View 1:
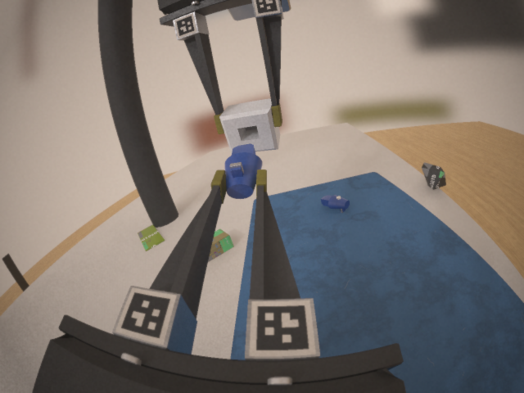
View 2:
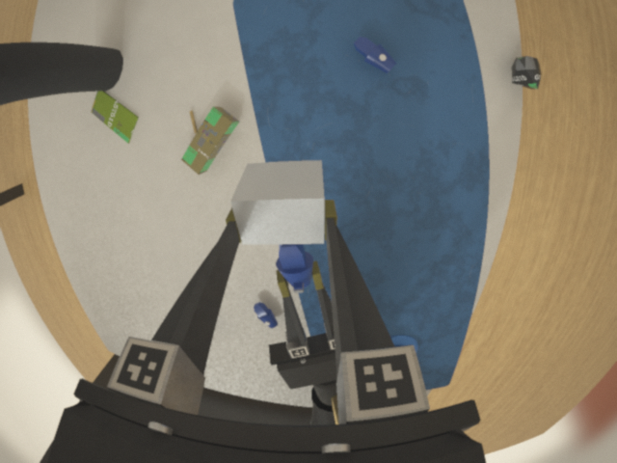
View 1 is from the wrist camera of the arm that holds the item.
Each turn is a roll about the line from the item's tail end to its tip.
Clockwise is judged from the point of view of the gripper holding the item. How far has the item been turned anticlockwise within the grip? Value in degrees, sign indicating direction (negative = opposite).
9
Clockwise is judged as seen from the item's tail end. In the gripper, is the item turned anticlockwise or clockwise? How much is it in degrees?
9 degrees anticlockwise
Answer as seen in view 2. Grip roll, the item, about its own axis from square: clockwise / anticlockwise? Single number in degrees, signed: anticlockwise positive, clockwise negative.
-9
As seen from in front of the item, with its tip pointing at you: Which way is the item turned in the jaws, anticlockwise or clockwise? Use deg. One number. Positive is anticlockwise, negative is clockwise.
-9
